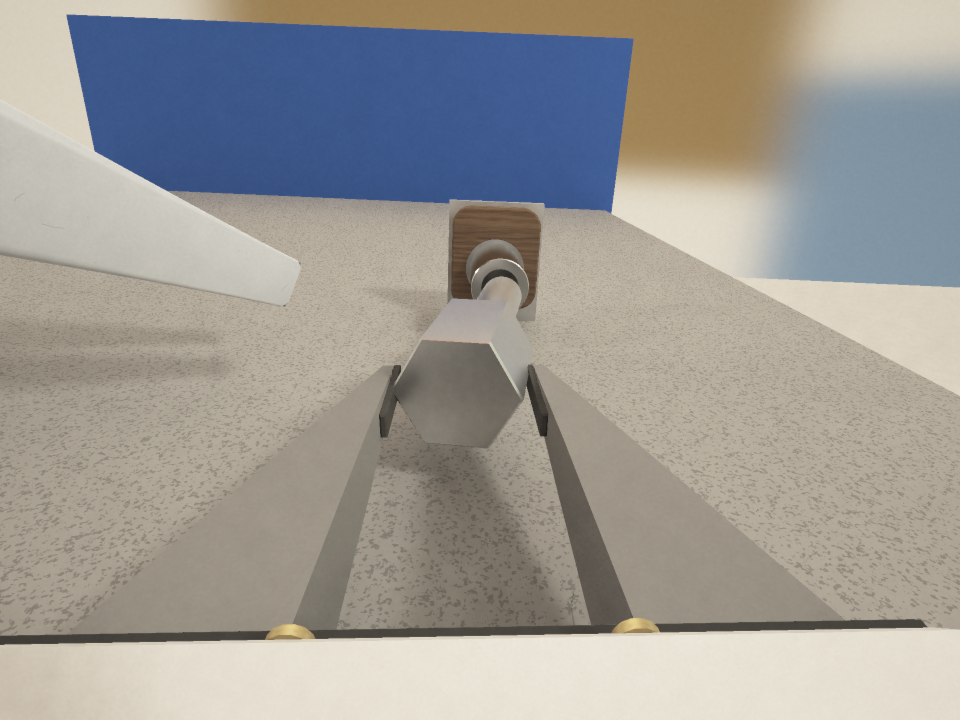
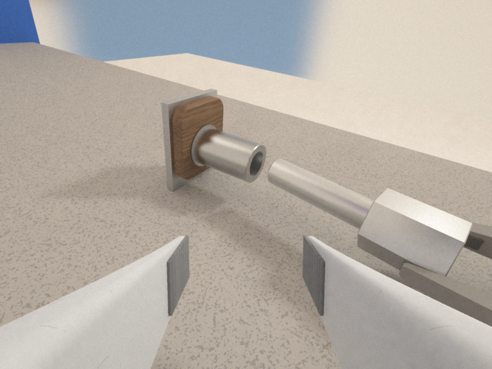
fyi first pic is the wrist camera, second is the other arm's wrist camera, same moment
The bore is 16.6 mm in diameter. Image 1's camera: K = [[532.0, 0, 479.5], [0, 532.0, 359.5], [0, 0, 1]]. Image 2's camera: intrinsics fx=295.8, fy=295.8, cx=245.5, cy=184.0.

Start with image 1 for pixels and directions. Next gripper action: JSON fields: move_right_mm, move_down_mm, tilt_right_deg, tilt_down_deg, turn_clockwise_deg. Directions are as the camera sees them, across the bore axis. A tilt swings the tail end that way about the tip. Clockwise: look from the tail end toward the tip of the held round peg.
{"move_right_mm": -0.1, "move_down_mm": 0.0, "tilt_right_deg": 10, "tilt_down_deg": 0, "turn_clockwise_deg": 0}
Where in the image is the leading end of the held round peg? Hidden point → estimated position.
[502, 295]
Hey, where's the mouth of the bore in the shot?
[499, 287]
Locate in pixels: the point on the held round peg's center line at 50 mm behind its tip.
[484, 332]
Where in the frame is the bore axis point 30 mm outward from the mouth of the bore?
[504, 306]
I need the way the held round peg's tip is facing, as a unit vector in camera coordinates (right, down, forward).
[0.15, -0.36, 0.92]
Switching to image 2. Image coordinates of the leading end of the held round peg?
[274, 170]
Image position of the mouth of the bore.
[256, 163]
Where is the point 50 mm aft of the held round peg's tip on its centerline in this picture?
[349, 206]
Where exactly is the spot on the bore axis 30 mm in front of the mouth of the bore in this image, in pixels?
[300, 179]
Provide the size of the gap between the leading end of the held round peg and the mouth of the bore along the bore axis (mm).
13.1 mm
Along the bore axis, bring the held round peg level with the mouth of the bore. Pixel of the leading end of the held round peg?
[256, 163]
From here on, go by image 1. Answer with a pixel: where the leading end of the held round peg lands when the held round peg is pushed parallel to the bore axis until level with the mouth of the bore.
[500, 287]
